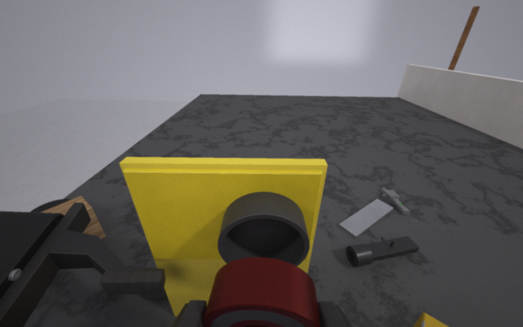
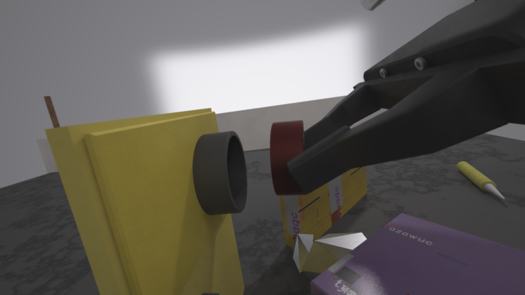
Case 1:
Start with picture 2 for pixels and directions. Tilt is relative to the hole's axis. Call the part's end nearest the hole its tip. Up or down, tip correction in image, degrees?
Down 4°

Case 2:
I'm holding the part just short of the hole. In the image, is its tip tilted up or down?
Up

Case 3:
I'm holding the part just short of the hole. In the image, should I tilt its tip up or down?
Down

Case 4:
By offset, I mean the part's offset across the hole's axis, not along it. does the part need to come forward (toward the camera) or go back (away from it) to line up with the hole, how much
back, 1.2 mm

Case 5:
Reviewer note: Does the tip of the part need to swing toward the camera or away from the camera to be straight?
The tip needs to swing 4° toward the camera.

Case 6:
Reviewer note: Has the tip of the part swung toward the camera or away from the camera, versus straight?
The tip has swung 4° away from the camera.

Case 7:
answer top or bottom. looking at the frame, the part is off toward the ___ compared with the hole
top

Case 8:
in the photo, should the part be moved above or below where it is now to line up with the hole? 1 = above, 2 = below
2

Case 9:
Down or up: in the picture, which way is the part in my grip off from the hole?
up
